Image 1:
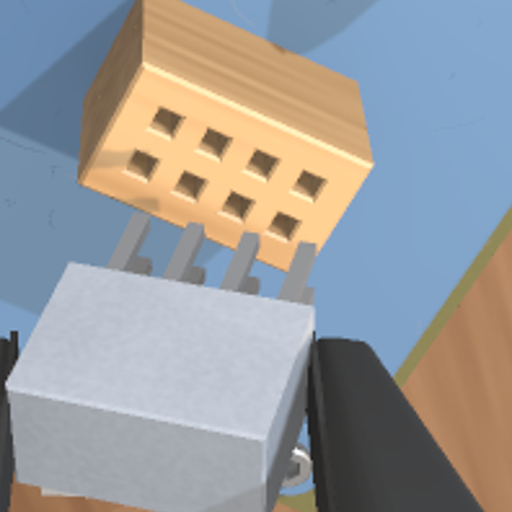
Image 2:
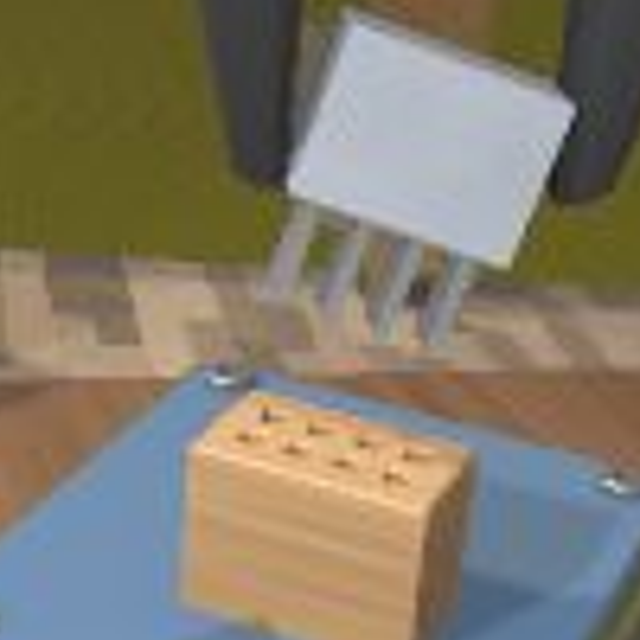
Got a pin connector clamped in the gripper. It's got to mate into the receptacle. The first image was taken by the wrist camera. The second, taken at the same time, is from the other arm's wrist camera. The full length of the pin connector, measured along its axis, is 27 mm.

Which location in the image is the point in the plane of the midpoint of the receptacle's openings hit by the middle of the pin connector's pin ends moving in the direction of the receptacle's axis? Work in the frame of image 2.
(338, 441)

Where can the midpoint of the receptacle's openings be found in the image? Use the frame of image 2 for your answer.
(334, 446)

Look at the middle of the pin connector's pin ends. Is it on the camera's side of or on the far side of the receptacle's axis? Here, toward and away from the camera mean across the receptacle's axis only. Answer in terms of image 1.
far side

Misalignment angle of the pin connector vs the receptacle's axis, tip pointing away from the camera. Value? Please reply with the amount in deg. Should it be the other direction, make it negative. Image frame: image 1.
-7

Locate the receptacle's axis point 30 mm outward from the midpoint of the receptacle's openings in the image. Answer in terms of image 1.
(235, 355)

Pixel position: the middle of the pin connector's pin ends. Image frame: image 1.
(224, 256)

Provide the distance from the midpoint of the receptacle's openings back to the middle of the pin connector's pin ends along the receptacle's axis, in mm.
13.1

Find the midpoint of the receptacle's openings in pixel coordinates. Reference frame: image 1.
(225, 176)

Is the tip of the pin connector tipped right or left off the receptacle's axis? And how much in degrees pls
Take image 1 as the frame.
17° right

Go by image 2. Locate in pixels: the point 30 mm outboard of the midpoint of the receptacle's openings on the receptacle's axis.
(362, 153)

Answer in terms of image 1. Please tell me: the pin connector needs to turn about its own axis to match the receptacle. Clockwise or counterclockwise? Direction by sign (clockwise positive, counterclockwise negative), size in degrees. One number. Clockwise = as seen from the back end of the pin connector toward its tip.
26

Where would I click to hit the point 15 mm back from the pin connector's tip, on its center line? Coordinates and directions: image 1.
(176, 366)

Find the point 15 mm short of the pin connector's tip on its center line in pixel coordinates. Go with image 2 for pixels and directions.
(409, 172)

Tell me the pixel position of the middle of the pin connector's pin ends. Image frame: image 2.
(350, 320)

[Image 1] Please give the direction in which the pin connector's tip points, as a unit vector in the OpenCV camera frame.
[0.29, -0.63, 0.72]

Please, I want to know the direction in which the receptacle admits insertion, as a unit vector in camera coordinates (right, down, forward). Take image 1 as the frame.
[0.00, -0.54, 0.84]

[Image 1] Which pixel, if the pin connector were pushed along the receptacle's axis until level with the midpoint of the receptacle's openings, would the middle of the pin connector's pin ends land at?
(220, 184)
